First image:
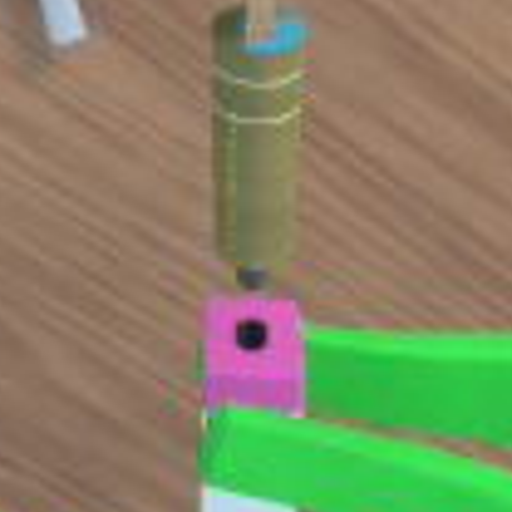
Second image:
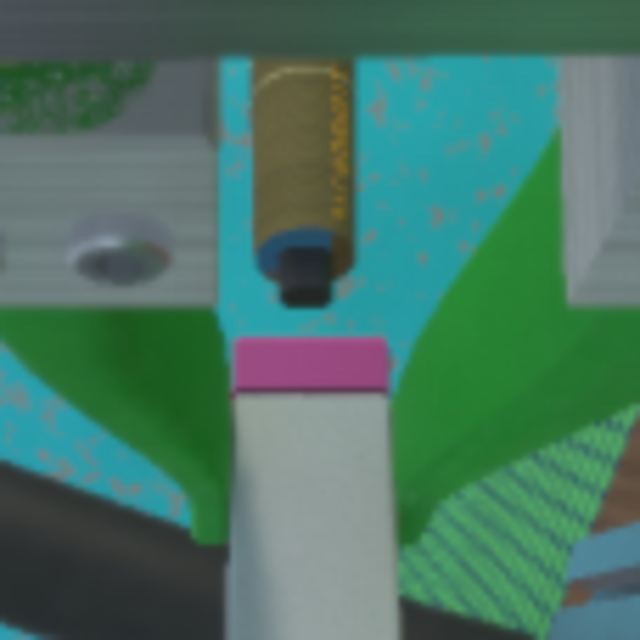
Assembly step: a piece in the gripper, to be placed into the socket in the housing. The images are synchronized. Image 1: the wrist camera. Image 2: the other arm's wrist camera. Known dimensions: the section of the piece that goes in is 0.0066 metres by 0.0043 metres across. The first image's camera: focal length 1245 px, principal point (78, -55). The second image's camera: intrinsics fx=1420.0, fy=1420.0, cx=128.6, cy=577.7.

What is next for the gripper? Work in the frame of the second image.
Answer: It's lined up and straight, so guide it straight in.
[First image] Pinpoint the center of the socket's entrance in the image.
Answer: (250, 333)
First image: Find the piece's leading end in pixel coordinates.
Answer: (251, 276)
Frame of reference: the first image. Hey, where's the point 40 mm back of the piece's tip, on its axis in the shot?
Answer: (258, 29)
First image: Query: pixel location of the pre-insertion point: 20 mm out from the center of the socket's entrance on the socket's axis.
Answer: (253, 221)
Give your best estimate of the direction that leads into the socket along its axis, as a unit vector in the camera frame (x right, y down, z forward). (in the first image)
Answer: [0.03, 0.92, 0.39]
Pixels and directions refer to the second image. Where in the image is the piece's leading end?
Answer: (306, 298)
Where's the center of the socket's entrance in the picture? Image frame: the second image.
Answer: (307, 373)
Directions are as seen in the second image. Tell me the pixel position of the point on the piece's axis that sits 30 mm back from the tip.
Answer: (303, 103)
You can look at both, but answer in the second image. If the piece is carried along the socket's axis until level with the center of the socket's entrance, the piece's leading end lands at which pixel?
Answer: (307, 373)
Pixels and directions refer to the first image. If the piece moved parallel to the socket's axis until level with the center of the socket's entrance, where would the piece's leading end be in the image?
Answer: (250, 333)
